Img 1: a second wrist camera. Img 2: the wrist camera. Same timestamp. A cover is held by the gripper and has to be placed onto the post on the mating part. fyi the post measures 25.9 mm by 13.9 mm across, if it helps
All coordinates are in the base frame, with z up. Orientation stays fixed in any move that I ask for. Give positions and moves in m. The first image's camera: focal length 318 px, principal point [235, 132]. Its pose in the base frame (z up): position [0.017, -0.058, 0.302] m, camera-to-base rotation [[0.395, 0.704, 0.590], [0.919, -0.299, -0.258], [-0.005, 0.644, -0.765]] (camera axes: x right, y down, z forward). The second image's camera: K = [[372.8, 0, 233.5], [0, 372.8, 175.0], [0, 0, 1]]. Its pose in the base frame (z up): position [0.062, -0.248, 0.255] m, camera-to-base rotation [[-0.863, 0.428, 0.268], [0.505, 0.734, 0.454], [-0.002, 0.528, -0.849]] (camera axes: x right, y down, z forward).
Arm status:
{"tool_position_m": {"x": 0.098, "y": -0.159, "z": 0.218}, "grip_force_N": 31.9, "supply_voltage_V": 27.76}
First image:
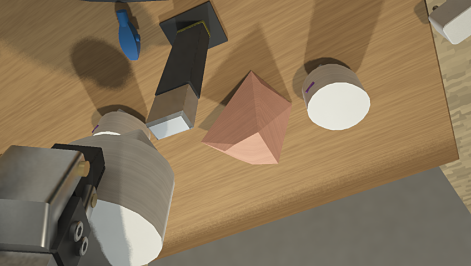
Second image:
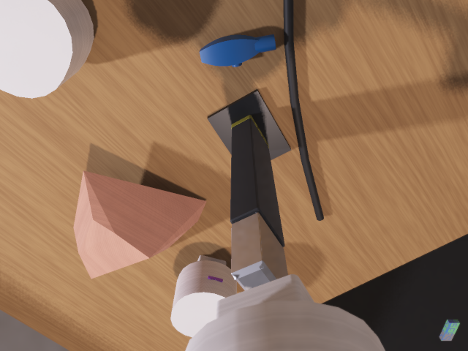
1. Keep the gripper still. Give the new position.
{"x": 0.098, "y": -0.159, "z": 0.218}
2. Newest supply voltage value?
27.76 V
